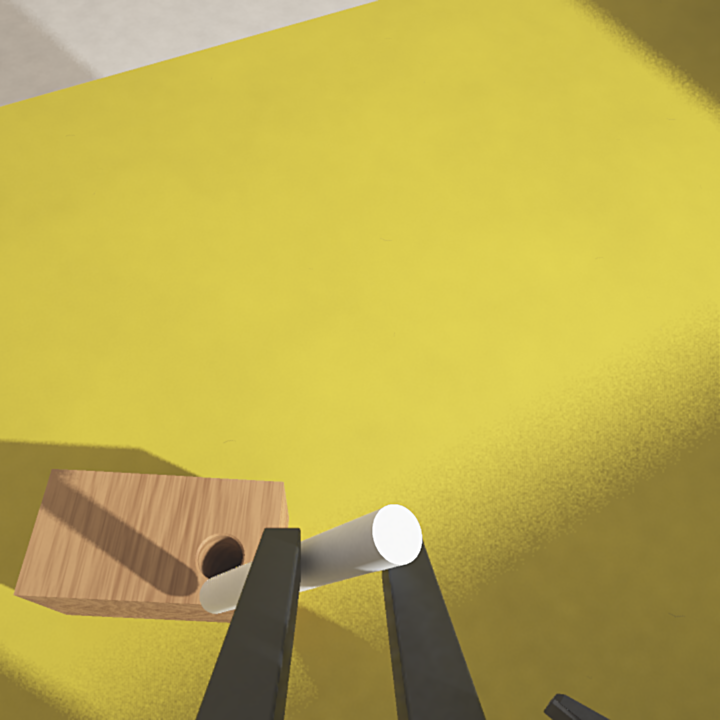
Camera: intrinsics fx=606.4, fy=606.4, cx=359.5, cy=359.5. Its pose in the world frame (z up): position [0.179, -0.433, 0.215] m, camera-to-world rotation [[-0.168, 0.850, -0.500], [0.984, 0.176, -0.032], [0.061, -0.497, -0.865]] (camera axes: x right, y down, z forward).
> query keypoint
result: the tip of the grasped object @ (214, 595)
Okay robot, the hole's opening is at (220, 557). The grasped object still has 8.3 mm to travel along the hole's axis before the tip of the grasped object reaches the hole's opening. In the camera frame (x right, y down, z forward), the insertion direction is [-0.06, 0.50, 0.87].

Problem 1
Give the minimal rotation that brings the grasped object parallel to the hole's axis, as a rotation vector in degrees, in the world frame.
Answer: [27, 3, 0]

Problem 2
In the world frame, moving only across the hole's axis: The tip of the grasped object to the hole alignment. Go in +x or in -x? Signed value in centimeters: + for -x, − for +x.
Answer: +1.09

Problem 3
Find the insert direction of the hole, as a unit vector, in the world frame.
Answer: [0.00, 0.00, -1.00]

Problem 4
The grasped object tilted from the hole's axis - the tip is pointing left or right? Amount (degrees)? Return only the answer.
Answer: 26.9 degrees left

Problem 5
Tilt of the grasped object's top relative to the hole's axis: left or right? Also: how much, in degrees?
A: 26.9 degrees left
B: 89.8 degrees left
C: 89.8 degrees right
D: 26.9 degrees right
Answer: D

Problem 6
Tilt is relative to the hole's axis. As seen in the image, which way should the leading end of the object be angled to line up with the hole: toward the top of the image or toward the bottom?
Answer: bottom

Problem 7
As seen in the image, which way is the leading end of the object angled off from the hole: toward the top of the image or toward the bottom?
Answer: top

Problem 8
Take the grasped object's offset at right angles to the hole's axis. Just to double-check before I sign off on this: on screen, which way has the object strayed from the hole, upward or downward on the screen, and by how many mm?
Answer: Downward, 11.2 mm

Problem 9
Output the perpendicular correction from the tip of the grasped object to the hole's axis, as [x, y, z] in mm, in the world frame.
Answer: [-10.9, -3.0, 0.0]
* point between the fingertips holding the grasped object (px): (341, 553)
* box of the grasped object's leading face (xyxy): [199, 579, 229, 612]
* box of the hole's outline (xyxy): [197, 534, 242, 580]
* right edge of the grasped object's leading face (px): (229, 596)
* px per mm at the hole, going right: 3.6
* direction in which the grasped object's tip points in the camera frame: [-0.51, 0.40, 0.76]
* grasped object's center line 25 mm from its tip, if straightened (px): (198, 577)
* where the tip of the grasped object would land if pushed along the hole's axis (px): (219, 600)
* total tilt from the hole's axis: 27.0 degrees
